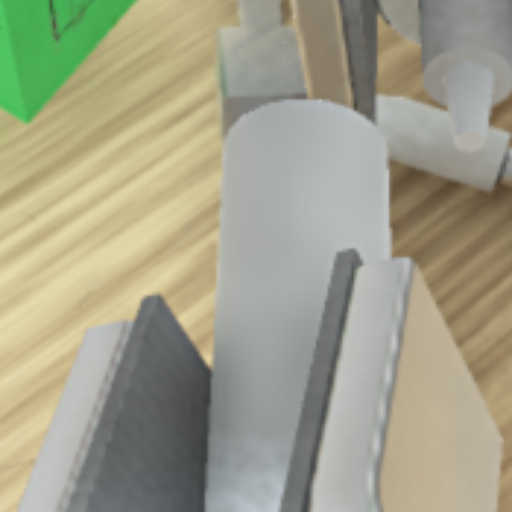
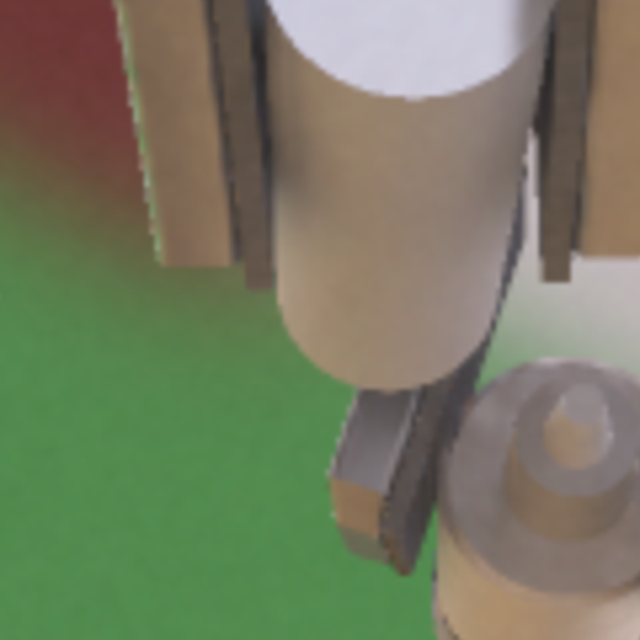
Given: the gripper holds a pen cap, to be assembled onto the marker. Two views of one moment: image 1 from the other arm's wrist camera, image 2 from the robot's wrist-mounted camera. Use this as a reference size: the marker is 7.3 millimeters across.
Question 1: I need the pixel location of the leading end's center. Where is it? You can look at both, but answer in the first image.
(306, 151)
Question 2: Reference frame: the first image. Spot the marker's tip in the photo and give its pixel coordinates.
(469, 141)
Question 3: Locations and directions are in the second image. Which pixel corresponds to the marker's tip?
(583, 404)
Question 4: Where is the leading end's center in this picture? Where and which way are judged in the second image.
(387, 286)
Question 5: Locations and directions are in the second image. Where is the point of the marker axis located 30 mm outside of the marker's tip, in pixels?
(629, 180)
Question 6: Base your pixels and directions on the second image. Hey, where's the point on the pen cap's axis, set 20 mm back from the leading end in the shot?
(399, 127)
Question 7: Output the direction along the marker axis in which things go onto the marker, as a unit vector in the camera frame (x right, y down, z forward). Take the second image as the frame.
[0.02, 0.17, 0.99]
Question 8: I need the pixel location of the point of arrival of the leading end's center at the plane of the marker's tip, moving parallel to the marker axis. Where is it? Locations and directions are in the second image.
(388, 301)
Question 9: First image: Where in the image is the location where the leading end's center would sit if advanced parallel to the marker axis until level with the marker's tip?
(307, 125)
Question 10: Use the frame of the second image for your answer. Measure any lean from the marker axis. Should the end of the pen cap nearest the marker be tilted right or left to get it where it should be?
right
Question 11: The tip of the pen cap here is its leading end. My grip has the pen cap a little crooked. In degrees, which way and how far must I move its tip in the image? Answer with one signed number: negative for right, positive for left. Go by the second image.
-2°
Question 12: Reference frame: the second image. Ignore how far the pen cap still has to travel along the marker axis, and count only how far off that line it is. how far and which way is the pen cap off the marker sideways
10 mm left
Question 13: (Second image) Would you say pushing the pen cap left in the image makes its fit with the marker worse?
Yes
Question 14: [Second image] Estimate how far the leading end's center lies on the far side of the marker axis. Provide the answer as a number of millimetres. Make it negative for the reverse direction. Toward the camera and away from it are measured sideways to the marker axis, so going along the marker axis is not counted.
5
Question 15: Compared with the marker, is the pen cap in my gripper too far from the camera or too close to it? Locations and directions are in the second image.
It's too far from the camera.
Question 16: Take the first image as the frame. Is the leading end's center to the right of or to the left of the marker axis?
left
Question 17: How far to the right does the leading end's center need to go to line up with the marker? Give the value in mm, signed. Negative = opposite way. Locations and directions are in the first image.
11
